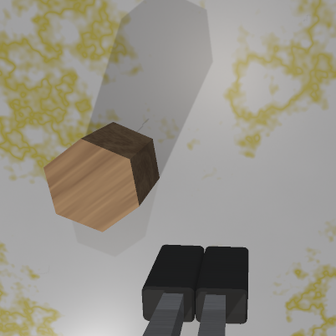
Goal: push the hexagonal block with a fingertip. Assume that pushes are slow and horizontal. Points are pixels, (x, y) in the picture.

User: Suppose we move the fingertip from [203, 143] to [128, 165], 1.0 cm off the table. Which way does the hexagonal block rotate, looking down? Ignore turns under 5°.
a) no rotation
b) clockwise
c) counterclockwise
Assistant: a
